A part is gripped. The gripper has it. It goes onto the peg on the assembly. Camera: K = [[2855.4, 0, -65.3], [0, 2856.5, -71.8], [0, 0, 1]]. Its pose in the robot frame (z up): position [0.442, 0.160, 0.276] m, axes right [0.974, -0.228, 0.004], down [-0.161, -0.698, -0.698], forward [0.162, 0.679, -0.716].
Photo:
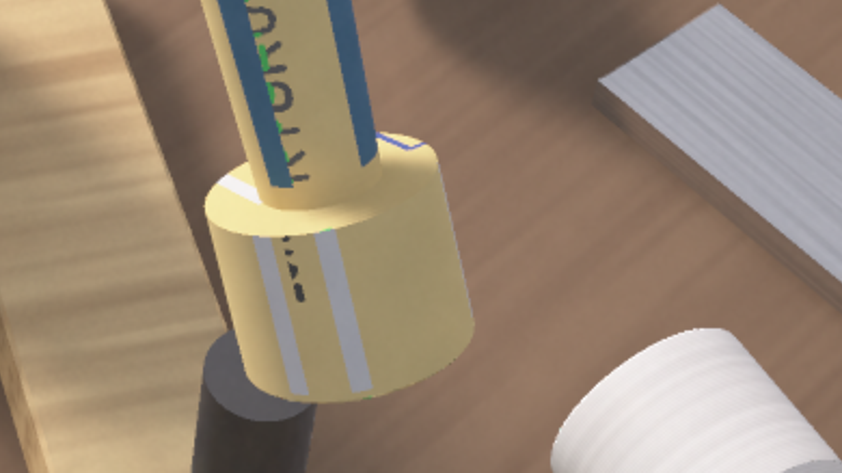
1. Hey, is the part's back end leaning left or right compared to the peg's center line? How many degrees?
Left, 21°
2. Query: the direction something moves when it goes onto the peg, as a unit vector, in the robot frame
[0.00, 0.00, -1.00]
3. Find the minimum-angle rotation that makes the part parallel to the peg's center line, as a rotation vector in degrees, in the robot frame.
[31, 9, 0]
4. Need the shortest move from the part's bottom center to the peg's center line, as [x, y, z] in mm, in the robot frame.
[-3.7, 9.5, 0.0]
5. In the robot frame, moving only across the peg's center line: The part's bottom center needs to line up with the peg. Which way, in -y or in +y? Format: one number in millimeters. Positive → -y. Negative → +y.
-9.5
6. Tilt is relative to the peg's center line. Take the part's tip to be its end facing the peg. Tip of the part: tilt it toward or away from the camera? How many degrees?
Away, 26°
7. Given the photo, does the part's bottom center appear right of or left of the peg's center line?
Right
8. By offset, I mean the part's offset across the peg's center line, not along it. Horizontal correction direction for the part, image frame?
left
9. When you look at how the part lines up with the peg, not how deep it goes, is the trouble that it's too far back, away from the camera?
No
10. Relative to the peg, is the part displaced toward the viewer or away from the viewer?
Toward the viewer
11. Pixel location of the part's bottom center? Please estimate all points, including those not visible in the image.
(359, 347)
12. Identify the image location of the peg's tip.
(262, 372)
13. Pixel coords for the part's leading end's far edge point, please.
(384, 293)
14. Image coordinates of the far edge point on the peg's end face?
(270, 325)
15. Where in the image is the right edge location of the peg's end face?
(320, 383)
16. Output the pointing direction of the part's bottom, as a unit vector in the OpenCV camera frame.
[0.25, 0.93, 0.28]
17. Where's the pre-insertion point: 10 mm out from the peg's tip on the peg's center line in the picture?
(272, 301)
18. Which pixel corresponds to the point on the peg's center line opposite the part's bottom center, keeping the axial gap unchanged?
(278, 262)
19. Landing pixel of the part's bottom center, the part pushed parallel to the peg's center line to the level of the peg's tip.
(339, 455)
